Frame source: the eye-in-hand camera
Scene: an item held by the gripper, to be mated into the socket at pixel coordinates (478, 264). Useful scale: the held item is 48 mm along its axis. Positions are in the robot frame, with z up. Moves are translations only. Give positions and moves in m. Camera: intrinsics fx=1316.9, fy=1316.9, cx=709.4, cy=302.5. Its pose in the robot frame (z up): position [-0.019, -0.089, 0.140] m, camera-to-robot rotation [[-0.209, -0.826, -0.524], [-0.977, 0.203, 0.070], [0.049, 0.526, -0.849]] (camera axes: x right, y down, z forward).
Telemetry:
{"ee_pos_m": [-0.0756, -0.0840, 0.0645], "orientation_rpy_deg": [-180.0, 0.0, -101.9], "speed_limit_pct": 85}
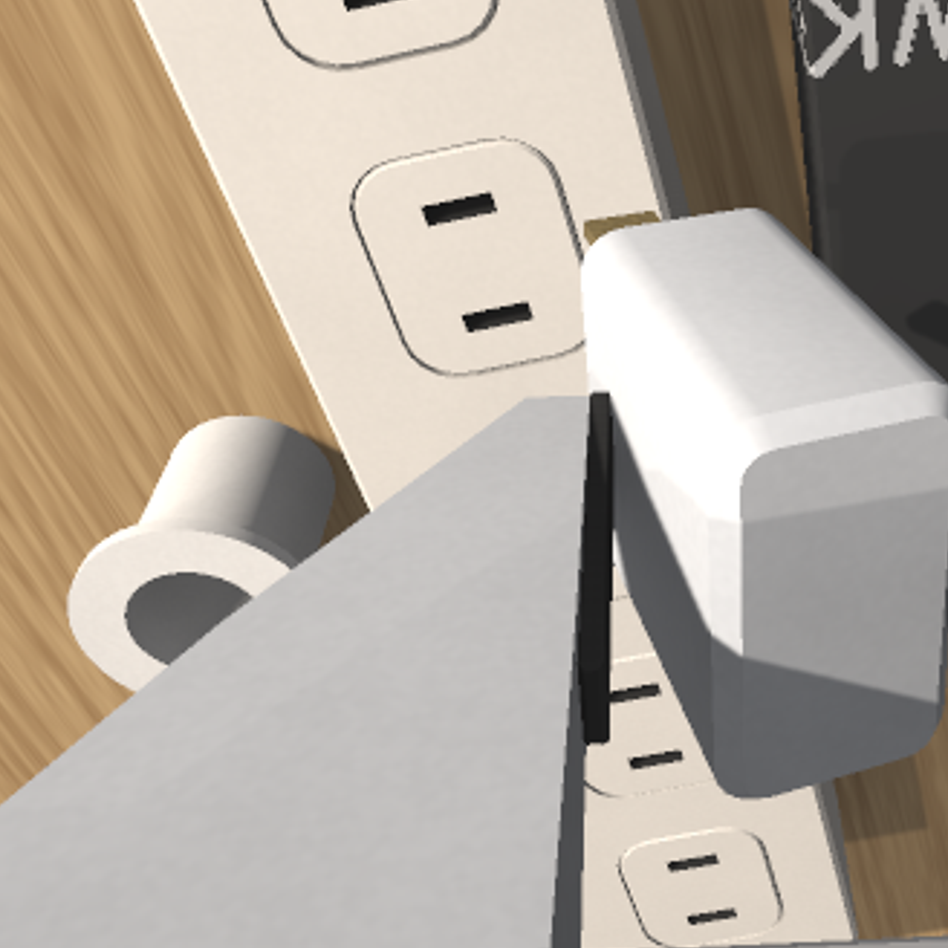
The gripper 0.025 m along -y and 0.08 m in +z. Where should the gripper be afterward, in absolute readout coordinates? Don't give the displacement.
[-0.0756, -0.1090, 0.1445]
